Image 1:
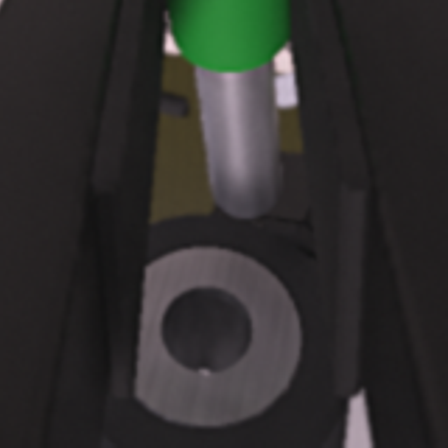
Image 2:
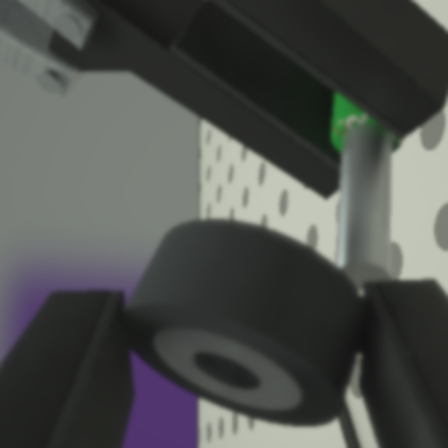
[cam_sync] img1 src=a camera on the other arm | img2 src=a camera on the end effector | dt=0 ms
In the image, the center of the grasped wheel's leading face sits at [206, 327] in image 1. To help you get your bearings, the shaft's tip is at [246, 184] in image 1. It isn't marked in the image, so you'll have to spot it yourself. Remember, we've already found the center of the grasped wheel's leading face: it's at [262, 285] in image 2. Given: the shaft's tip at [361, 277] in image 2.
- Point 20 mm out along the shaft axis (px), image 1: [255, 281]
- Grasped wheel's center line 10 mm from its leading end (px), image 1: [205, 396]
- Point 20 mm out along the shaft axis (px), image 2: [355, 423]
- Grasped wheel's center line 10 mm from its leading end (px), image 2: [234, 351]
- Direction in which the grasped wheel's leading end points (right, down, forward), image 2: [0.36, -0.77, 0.53]
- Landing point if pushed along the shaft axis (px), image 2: [266, 259]
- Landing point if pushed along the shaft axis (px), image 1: [203, 307]
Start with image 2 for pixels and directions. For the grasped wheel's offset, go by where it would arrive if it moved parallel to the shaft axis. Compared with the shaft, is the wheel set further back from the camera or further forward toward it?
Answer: Further forward
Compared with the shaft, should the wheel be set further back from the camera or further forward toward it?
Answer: Further back
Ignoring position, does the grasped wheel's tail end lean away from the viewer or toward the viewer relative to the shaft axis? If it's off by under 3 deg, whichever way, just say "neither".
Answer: neither
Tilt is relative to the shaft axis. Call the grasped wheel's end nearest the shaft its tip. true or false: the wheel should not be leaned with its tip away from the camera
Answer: true
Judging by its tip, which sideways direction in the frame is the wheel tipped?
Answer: Right
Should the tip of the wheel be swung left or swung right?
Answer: It should be swung left.
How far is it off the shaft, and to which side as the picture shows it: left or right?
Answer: 13.0 mm to the left
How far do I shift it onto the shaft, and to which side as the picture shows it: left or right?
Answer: 13.0 mm to the right
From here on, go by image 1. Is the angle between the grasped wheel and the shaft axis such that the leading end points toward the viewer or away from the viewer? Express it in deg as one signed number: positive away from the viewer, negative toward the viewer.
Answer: 11
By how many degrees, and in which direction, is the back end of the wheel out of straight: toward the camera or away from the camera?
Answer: 11°, toward the camera
